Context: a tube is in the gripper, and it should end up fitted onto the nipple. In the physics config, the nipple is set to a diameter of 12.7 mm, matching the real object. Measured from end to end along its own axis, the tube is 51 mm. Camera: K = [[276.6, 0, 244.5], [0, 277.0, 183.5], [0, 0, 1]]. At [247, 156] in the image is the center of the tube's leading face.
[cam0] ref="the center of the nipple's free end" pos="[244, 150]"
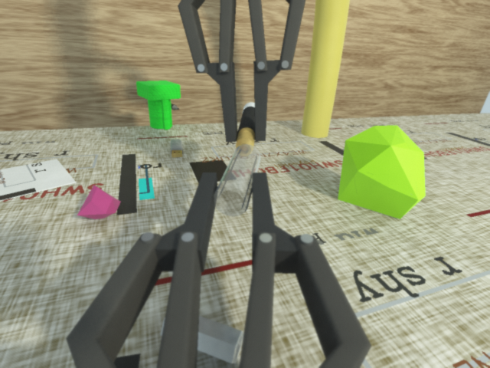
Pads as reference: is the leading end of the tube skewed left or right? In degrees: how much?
Right, 7.9°
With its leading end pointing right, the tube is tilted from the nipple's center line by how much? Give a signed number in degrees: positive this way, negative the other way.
5.0
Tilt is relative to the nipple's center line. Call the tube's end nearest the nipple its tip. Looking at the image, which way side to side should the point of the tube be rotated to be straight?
Left
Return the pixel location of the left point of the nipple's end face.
[236, 148]
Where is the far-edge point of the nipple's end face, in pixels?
[242, 156]
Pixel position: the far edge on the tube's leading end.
[245, 168]
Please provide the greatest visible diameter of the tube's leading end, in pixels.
27 px
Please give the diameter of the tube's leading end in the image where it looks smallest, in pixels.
24 px
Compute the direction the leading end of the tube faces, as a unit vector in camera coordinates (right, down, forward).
[0.16, -0.51, 0.84]
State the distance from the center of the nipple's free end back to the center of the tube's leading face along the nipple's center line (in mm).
9.4 mm
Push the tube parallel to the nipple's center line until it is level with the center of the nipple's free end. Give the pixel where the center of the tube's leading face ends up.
[248, 150]
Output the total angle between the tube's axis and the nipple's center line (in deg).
5.3°
